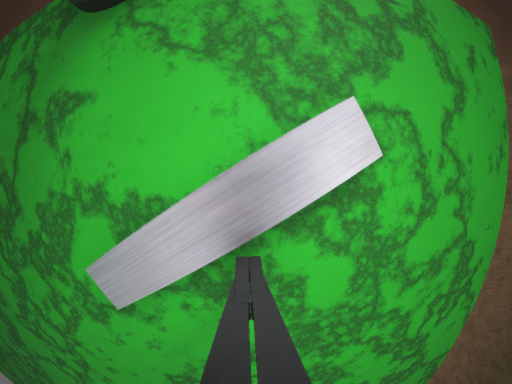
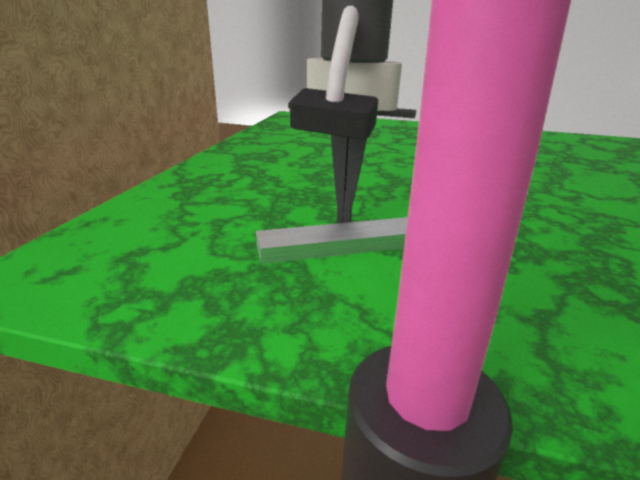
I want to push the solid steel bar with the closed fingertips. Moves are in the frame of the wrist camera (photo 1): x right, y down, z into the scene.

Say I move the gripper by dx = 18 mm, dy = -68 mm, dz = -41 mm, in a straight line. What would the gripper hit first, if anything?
The solid steel bar

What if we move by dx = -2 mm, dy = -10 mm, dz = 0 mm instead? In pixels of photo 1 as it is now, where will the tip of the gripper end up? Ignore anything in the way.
(246, 249)

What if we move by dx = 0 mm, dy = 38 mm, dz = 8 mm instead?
(249, 311)
